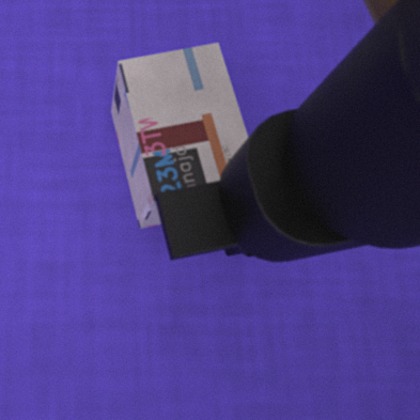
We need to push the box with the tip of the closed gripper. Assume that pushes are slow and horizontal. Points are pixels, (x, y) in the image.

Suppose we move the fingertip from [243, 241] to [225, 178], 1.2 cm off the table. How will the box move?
It slides, and turns counterclockwise by about 10° (seen from above).
